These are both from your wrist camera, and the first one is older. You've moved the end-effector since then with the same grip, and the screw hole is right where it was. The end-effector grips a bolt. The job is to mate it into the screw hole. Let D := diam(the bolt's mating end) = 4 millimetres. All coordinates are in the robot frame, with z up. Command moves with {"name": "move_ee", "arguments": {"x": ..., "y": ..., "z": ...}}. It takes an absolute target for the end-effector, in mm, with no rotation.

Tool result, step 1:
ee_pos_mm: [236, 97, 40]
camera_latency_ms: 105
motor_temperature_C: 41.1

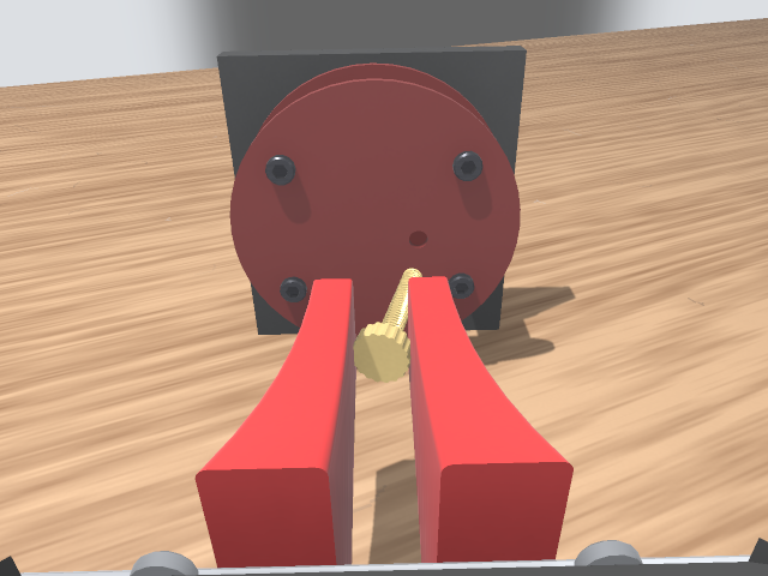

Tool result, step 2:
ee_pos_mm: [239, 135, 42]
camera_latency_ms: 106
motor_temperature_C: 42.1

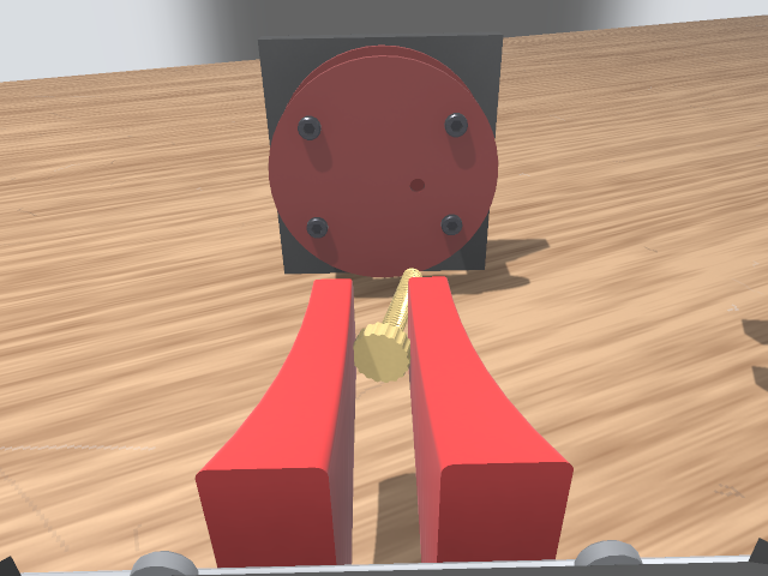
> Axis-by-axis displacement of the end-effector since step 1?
[3, 38, 2]
